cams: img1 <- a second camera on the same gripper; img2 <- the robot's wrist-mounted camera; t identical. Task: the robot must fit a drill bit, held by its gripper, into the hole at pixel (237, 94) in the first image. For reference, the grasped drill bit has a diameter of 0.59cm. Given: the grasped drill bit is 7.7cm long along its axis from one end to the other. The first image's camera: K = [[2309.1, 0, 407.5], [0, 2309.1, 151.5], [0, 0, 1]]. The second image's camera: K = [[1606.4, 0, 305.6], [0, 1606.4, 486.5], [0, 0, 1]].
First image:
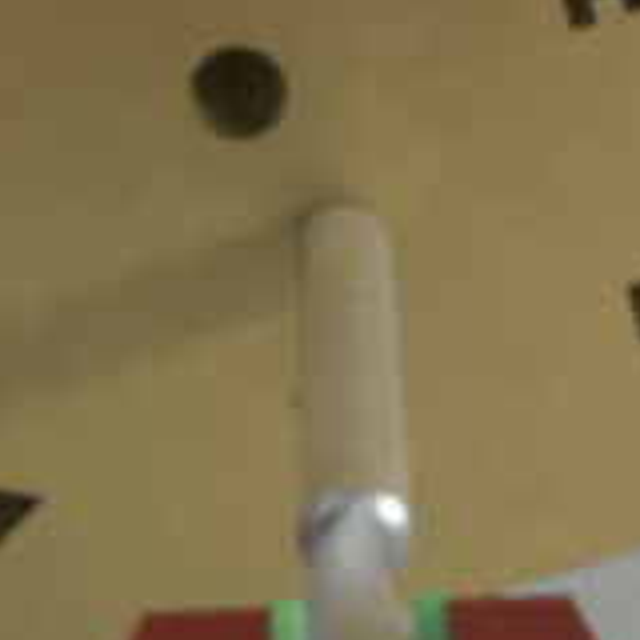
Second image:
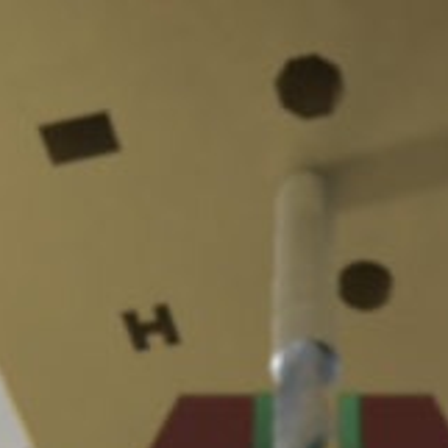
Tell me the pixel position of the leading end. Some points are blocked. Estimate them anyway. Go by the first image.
[342, 244]

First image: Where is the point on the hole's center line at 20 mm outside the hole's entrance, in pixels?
[248, 211]

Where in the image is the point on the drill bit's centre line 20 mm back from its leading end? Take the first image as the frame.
[349, 399]

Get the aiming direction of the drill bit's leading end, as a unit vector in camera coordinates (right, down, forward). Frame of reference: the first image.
[-0.04, -0.41, 0.91]

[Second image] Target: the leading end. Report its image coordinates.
[306, 197]

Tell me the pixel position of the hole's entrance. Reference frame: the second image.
[365, 286]

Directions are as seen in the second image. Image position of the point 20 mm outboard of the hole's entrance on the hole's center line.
[359, 394]

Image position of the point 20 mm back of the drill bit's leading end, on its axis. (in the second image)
[306, 289]

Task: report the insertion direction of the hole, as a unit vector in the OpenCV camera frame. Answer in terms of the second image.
[0.06, -0.62, 0.78]

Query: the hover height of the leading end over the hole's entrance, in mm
0

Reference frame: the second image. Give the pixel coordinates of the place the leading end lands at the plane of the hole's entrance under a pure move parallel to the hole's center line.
[306, 195]

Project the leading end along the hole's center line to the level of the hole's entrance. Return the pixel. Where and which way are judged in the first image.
[342, 242]

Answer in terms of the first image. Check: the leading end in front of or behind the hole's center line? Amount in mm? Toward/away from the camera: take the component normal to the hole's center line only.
11 mm behind

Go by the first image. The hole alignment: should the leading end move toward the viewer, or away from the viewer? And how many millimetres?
11 mm toward

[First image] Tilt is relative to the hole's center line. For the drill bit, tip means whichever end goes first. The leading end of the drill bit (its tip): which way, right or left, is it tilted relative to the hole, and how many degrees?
Right, 4°

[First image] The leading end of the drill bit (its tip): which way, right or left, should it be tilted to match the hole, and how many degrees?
Left, 4°

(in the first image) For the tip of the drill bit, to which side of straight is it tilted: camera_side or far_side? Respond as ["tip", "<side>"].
["tip", "camera_side"]

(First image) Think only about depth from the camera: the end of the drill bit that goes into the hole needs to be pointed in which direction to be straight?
Away from the camera

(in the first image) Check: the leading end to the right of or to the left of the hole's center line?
right
